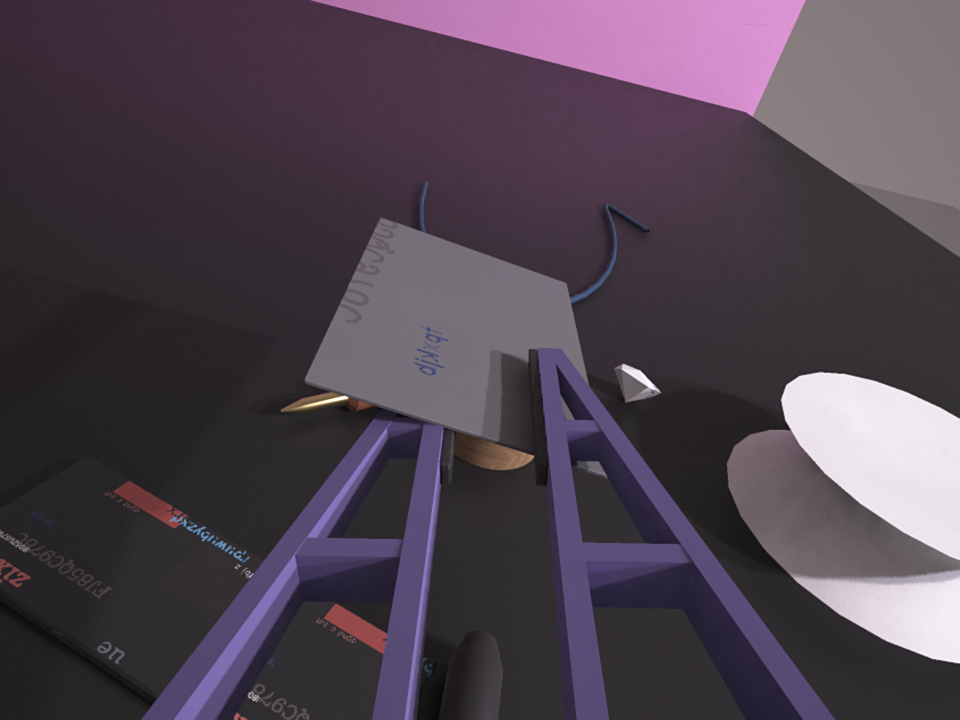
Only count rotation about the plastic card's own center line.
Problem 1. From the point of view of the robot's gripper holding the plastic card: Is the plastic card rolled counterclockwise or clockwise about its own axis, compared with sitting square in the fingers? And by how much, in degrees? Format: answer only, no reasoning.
20° clockwise

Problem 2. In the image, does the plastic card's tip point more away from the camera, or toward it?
away

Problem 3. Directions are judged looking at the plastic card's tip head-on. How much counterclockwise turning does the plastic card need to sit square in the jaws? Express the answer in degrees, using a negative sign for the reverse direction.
-20

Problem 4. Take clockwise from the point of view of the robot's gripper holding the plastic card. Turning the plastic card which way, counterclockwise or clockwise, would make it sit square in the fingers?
counterclockwise
